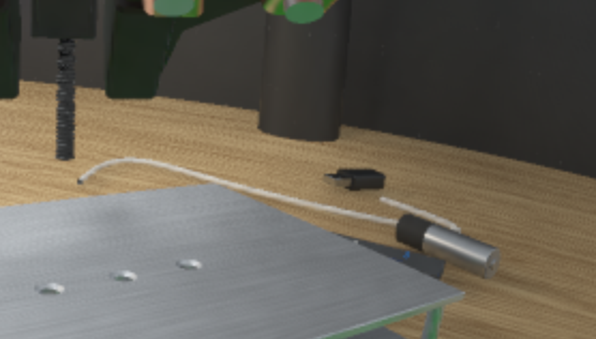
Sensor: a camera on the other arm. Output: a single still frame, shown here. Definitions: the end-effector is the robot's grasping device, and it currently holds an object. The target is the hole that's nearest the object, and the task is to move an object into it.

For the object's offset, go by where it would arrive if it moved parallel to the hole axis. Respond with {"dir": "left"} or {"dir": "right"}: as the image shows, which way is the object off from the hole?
{"dir": "right"}
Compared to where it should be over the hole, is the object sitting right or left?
right
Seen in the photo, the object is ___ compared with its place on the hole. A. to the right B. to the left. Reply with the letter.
A
